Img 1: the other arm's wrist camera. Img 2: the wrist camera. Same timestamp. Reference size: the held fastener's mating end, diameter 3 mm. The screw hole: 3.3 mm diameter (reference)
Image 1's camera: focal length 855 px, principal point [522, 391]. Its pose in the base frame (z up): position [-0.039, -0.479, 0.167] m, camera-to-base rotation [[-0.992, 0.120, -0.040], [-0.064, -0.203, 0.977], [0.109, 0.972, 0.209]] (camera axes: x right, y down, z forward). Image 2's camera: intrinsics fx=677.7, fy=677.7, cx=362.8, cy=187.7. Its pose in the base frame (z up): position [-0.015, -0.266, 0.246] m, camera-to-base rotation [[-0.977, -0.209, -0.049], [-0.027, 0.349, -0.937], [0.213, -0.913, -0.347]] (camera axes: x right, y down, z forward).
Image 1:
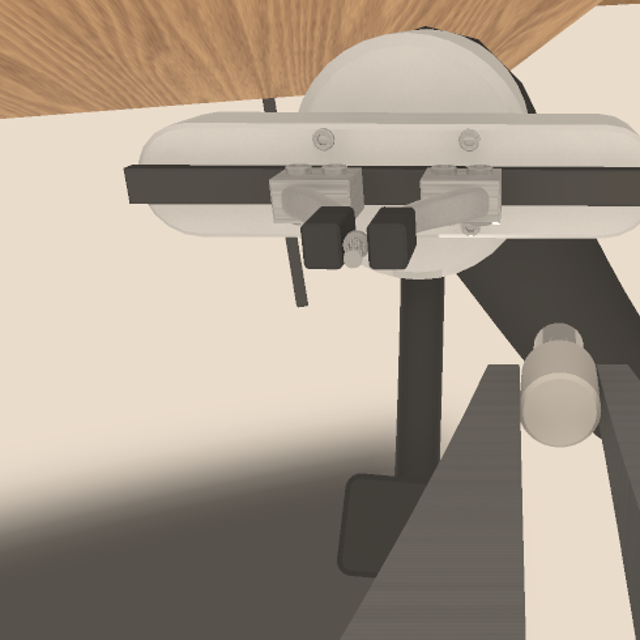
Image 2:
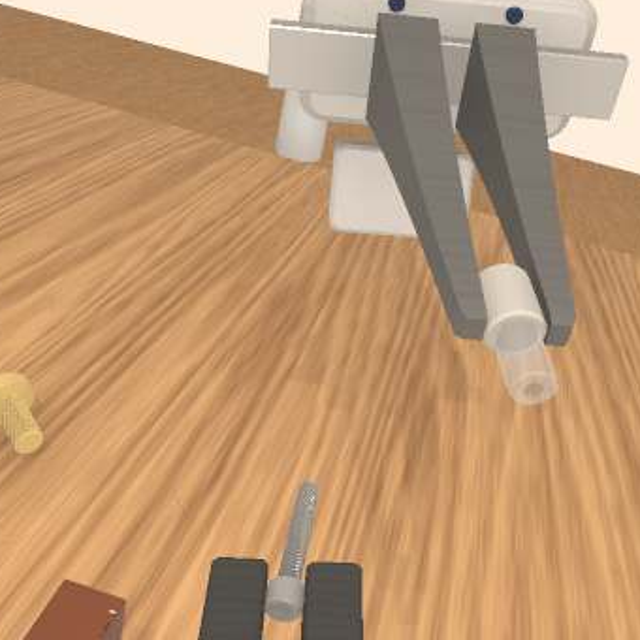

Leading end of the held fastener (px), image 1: [352, 259]
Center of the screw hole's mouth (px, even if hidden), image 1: [558, 345]
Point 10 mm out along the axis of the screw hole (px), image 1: [558, 323]
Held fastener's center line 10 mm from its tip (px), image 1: [355, 249]
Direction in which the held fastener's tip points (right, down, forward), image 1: [0.14, 0.31, -0.94]
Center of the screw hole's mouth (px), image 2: [533, 390]
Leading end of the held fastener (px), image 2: [309, 488]
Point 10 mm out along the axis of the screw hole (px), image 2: [552, 447]
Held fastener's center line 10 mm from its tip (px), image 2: [294, 553]
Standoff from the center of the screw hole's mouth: 10.2 mm
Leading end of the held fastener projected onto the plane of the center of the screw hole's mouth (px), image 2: [310, 427]
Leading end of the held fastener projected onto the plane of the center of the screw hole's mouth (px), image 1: [338, 277]

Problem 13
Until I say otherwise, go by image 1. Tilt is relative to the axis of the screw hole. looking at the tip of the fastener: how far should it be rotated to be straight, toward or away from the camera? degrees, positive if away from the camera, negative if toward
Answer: +8.5°

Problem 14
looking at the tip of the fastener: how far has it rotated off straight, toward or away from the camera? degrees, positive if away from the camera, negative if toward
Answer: -8.5°

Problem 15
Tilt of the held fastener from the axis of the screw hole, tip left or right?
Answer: Right

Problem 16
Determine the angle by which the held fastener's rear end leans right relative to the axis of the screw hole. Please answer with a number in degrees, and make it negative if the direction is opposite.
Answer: -7.4

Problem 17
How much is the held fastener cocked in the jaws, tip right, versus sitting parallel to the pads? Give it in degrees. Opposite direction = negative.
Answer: 7.8

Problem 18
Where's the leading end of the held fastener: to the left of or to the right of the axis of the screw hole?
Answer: Left

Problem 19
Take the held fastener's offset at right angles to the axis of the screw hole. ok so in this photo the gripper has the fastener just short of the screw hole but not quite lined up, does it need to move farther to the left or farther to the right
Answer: farther to the right

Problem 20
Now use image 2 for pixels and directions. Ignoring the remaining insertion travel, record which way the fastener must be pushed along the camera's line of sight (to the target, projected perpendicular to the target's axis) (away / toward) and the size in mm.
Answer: Toward, 1.9 mm

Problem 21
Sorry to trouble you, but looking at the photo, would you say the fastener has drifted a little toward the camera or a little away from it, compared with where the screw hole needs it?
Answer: away

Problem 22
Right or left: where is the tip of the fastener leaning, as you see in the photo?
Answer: right

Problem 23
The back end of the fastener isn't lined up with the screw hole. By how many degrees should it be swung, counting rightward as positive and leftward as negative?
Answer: +8.2°
